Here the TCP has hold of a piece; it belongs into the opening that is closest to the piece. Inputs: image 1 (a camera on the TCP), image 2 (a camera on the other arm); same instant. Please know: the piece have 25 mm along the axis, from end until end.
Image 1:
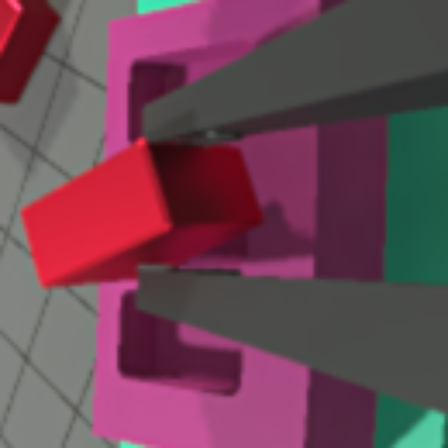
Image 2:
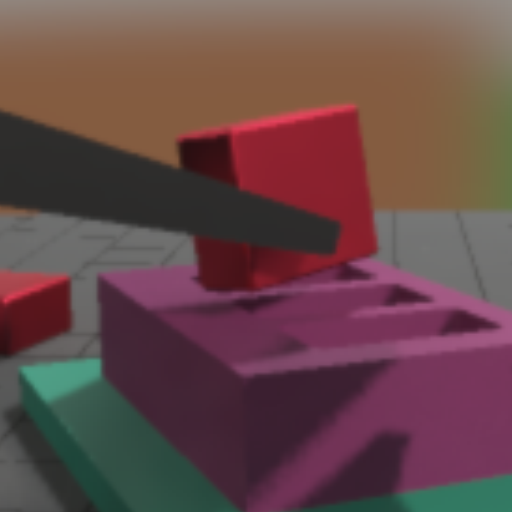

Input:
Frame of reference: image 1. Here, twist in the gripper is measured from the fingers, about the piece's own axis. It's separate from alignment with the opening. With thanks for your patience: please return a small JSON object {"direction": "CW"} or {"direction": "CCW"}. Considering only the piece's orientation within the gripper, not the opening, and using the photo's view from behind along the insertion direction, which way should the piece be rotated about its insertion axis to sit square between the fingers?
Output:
{"direction": "CW"}
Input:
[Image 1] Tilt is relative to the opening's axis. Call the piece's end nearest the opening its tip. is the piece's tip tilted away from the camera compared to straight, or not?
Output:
yes
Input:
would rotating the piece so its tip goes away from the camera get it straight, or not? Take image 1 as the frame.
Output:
no
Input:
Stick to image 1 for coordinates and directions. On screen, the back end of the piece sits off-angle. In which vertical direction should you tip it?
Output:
Up
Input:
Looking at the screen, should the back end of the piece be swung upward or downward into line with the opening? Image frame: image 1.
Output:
upward
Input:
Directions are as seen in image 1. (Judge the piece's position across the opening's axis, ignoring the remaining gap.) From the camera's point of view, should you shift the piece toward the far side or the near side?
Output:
The far side
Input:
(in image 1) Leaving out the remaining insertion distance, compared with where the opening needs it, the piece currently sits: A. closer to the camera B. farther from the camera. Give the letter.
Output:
A
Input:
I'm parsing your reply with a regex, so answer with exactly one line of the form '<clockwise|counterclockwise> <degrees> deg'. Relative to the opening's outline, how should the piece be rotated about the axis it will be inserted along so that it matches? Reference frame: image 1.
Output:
clockwise 20.8 deg
